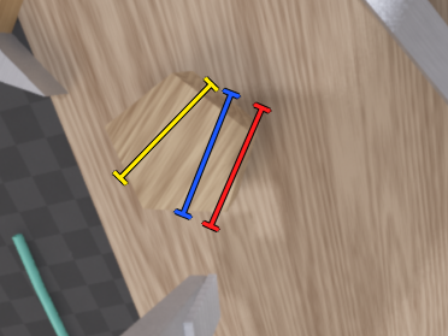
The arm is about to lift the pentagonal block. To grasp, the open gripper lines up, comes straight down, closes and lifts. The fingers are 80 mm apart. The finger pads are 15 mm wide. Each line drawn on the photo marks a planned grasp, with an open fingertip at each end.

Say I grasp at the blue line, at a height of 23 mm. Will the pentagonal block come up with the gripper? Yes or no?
Yes
